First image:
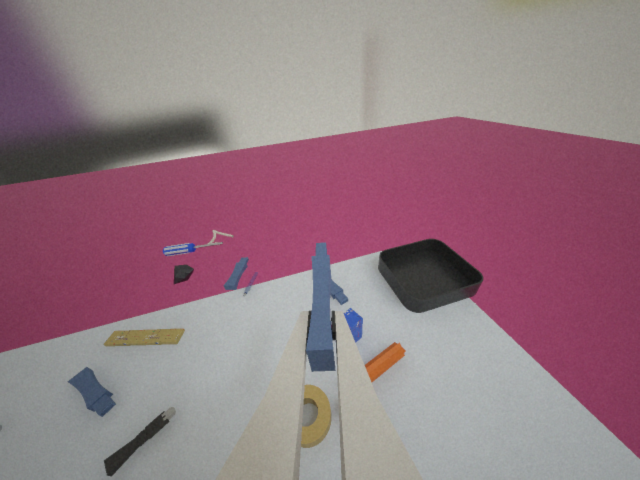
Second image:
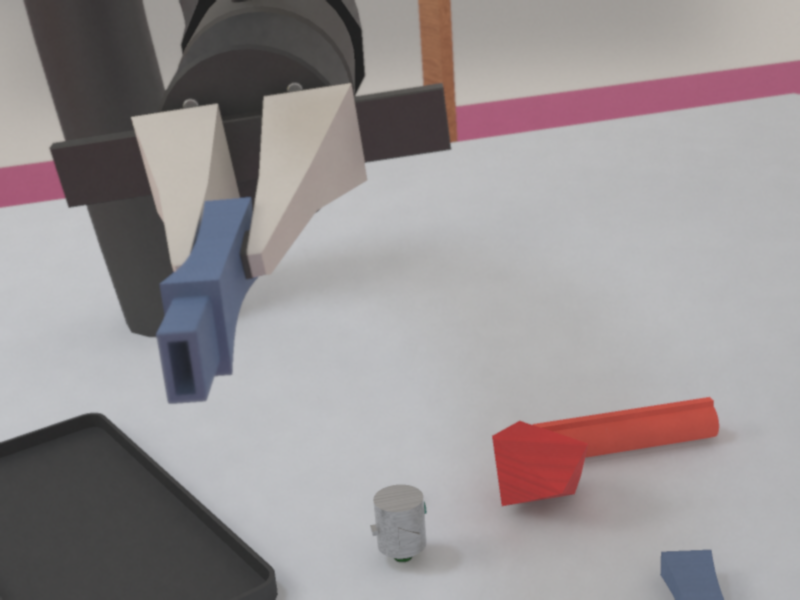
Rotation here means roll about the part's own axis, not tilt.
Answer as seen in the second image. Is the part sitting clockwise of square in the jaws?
Yes
